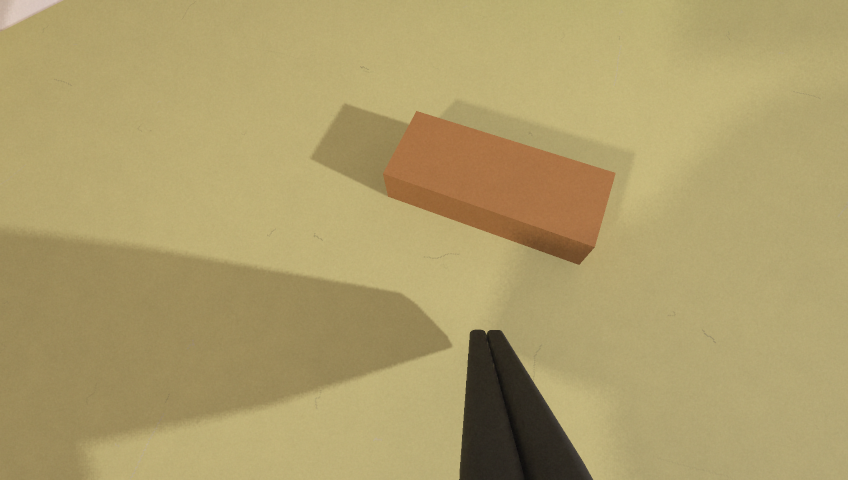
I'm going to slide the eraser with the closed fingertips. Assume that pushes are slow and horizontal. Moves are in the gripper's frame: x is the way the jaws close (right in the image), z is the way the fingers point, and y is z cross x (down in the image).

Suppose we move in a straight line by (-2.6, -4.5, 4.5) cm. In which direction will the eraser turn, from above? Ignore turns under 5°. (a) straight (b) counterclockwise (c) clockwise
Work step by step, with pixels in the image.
The push goes from (485, 345) to (380, 115).
In the image, it goes mostly up.
The center of mass is at (495, 185). Projected to the push's height, it's at (496, 181).
The push's line passes left of the center of mass.
Pushing up, left of the center of mass, turns it clockwise.
Answer: c
